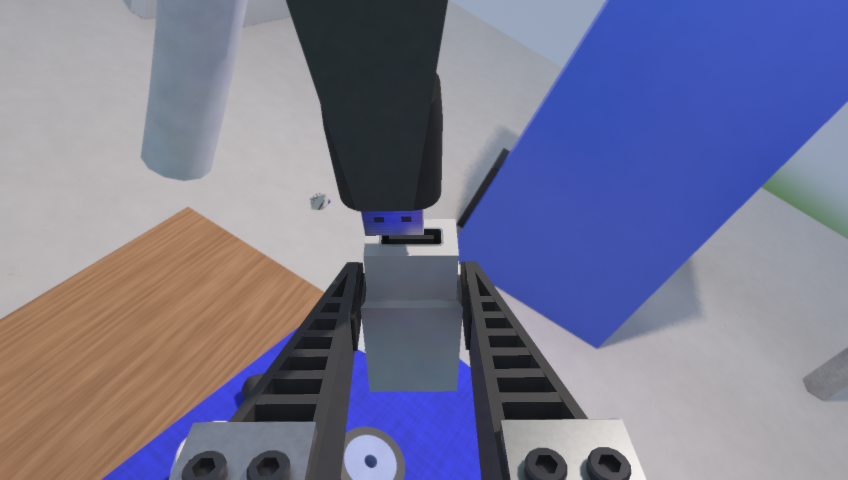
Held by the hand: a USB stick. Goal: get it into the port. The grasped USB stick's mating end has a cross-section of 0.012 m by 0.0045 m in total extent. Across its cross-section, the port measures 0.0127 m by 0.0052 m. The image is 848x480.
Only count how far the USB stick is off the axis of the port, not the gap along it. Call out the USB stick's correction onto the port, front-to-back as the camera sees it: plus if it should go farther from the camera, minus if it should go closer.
+1.5 mm

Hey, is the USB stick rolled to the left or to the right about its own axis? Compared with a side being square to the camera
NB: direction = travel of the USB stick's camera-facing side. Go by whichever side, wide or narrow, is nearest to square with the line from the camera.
left

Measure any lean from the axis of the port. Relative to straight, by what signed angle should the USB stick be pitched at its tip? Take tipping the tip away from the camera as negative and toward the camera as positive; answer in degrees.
+16°

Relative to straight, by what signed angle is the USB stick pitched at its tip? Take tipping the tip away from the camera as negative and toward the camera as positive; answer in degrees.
-16°
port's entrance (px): (411, 236)
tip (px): (394, 227)
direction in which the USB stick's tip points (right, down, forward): [0.01, 0.55, 0.83]
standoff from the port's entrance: 4.0 mm
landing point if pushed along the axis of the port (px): (395, 241)
